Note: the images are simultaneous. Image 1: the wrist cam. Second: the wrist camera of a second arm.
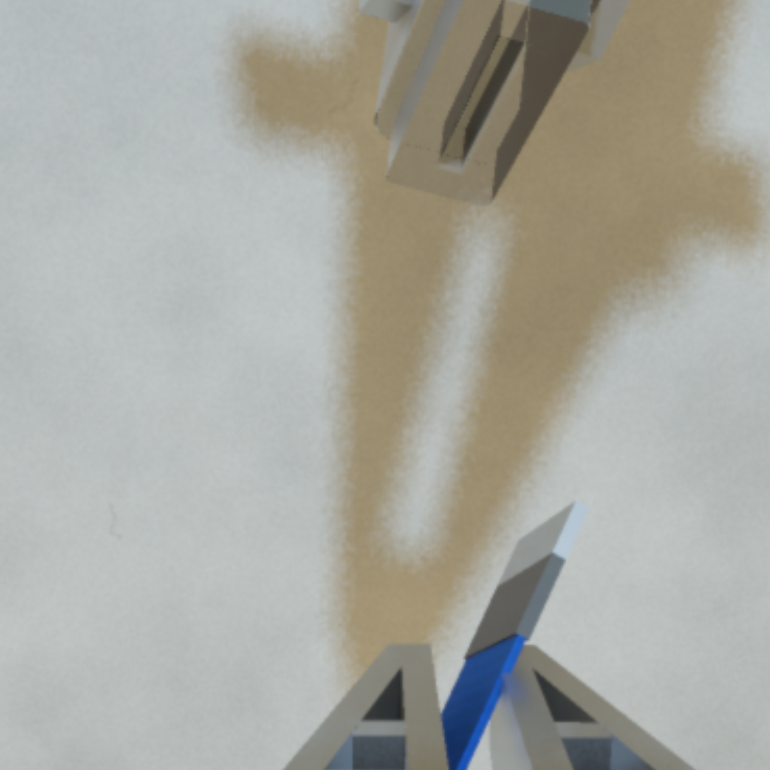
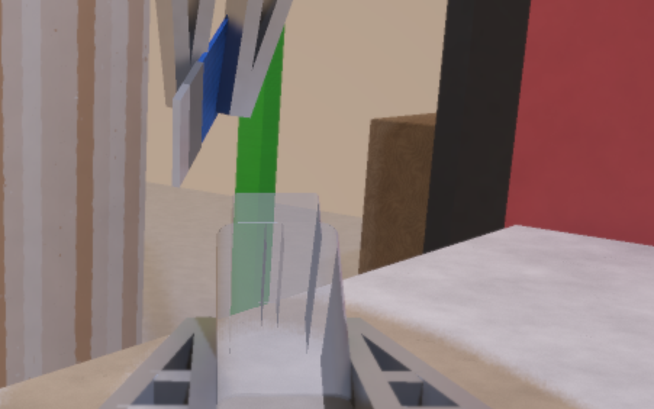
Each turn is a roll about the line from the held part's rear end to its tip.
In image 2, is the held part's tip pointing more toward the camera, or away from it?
toward

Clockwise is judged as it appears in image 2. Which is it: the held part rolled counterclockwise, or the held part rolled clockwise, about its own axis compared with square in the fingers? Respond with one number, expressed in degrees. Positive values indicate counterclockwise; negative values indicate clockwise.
13
